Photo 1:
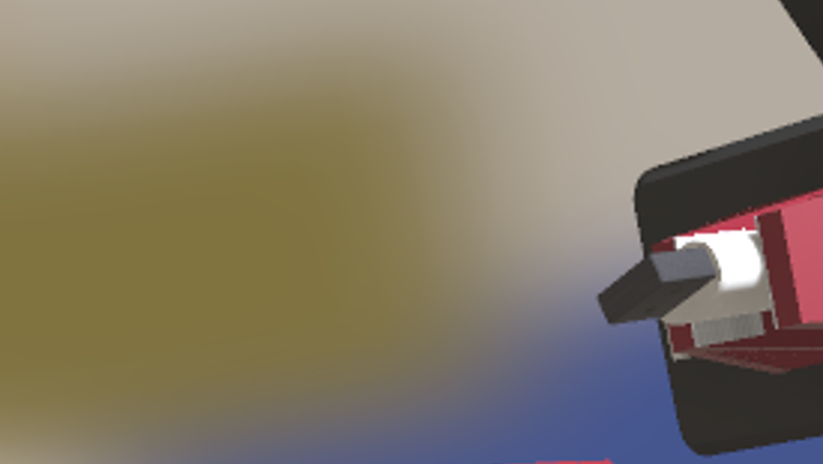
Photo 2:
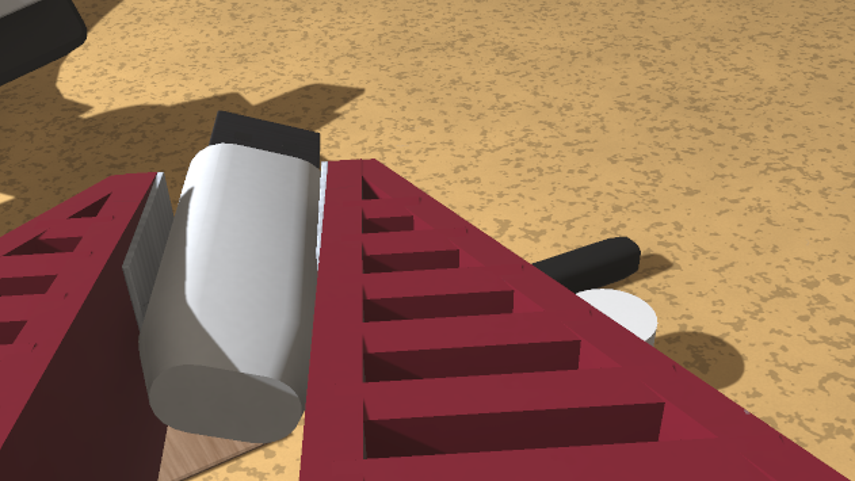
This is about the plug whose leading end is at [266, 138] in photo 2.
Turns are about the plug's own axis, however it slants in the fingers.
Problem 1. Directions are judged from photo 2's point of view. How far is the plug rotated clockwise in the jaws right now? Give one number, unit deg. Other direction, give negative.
18

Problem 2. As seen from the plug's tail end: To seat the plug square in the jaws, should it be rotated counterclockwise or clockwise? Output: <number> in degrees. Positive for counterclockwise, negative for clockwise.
18

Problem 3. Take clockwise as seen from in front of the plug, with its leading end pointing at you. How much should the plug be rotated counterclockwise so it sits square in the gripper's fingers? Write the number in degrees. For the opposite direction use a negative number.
-18

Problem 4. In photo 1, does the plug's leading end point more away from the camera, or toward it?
Toward

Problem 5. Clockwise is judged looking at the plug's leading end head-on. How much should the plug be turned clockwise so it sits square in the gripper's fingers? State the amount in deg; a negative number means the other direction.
18
